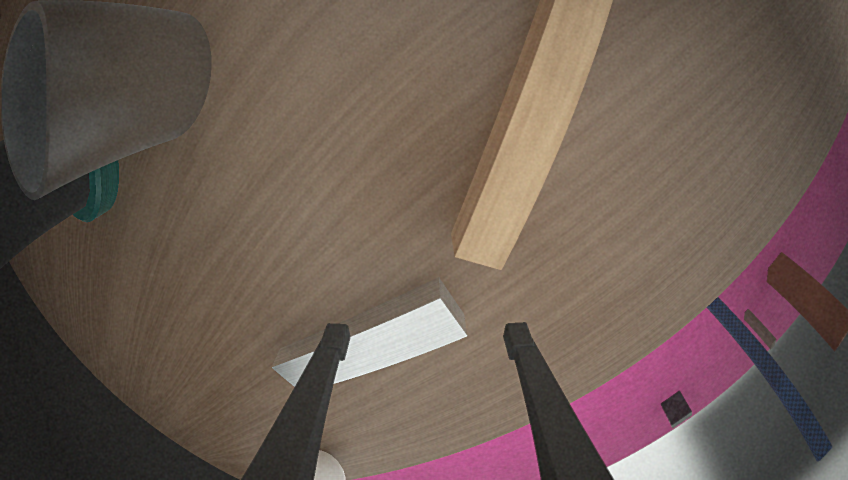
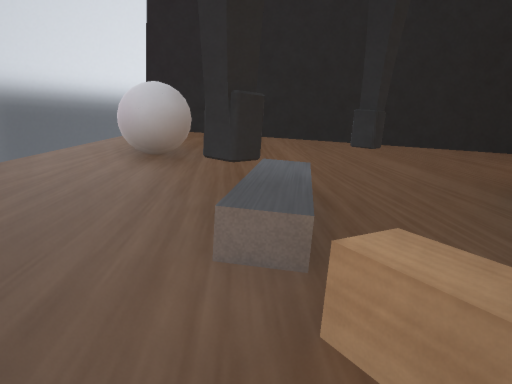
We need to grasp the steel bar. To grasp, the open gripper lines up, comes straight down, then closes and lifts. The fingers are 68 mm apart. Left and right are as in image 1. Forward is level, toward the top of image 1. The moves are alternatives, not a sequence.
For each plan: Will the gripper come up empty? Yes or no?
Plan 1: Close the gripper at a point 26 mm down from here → Yes
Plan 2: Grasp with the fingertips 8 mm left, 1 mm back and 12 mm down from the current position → Yes
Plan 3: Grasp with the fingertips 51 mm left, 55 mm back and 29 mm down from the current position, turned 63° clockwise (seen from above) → No
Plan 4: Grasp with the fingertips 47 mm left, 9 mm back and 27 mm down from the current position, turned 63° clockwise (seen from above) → Yes
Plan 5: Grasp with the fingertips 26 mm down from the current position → Yes
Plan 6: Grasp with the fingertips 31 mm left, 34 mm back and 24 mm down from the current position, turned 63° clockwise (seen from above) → No
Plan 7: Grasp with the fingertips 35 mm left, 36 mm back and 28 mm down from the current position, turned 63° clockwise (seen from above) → No
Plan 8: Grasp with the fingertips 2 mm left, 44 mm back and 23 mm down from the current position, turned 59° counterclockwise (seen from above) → Yes
